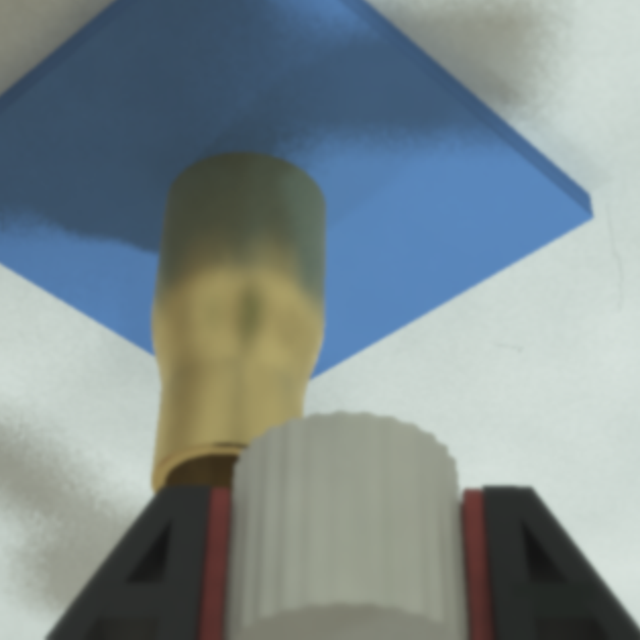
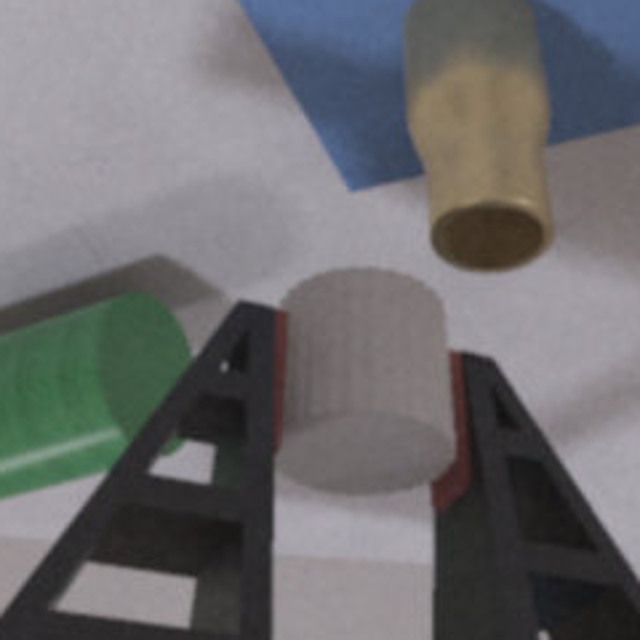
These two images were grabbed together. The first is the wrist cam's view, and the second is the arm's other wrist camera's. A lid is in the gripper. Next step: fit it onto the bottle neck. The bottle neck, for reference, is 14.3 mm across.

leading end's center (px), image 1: (346, 476)
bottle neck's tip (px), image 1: (226, 488)
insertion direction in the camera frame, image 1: [0.00, -0.69, 0.72]
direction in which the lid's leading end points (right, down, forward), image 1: [0.00, -0.69, 0.72]
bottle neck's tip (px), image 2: (492, 238)
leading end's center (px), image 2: (361, 315)
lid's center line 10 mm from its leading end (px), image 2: (361, 396)
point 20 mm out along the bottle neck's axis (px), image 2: (511, 400)
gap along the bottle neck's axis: 6.1 mm
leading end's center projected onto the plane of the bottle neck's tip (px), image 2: (361, 270)
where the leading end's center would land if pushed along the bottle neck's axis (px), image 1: (346, 416)
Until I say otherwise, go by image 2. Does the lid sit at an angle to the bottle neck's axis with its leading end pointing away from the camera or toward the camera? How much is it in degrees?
0 degrees
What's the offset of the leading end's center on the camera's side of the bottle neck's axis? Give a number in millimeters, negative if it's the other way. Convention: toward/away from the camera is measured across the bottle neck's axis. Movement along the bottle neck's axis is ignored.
-5.1
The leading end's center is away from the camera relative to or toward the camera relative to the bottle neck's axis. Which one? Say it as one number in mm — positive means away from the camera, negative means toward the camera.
+5.1
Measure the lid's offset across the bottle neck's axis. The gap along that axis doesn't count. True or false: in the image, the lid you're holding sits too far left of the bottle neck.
True
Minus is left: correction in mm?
15.4 mm
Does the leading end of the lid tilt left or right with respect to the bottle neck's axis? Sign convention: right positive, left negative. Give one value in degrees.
0
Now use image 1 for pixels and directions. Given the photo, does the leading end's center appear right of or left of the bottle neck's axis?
right
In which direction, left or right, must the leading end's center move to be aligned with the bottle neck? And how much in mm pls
left, 10.7 mm
